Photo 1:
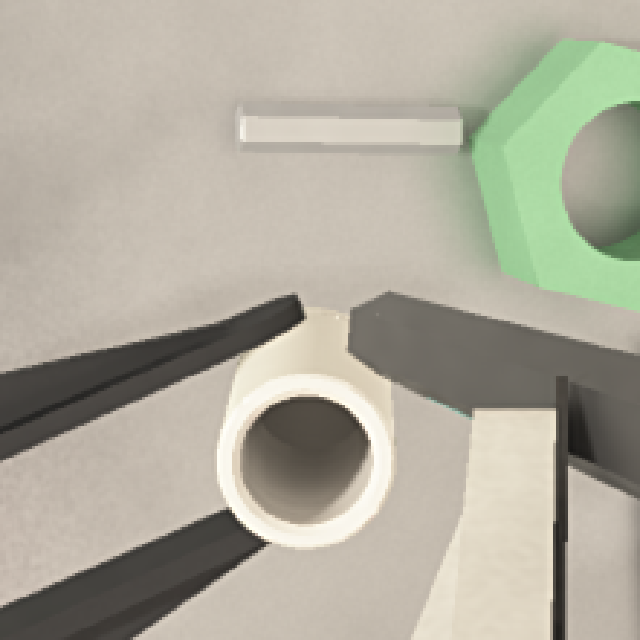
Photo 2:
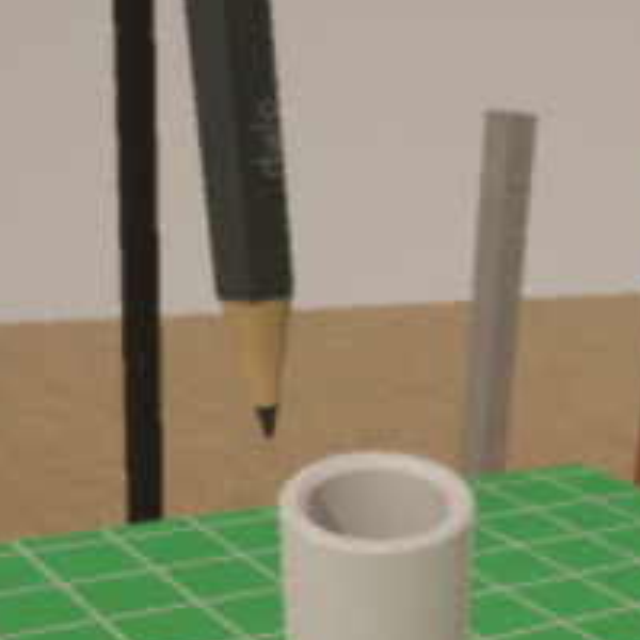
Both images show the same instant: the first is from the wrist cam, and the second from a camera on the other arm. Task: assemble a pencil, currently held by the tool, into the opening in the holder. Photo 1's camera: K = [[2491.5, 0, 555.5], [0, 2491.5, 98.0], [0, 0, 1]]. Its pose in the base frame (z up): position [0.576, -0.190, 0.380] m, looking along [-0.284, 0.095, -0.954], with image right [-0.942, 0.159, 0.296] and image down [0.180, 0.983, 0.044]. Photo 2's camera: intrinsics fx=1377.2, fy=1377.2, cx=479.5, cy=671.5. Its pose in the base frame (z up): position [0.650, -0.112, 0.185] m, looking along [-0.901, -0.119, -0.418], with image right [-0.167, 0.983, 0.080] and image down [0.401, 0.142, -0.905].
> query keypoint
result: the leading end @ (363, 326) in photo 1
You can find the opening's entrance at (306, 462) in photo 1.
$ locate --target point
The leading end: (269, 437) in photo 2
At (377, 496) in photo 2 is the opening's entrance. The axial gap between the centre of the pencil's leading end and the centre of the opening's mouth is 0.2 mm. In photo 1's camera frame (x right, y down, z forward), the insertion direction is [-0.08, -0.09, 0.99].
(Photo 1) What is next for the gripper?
Tilt the pencil's rear end 8.2° to the left and 7.0° toward the bottom of the picture, pivoting on its leading end. Shift the pencil 5.5 mm to the left and 13.1 mm toward the bottom of the picture. Then push it straight in.
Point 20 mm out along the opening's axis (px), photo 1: (302, 515)
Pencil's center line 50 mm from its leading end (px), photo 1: (459, 361)
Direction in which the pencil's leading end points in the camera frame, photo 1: [-0.22, 0.04, 0.97]
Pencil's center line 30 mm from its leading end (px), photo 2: (236, 85)
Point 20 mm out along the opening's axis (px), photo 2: (377, 274)
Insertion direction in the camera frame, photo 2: [-0.05, 0.79, 0.61]
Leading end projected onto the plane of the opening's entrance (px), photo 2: (269, 439)
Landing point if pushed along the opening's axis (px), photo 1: (363, 325)
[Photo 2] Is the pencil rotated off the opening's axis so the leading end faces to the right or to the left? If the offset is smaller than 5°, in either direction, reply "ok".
ok
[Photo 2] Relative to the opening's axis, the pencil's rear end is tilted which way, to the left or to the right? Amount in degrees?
Left, 2.8°
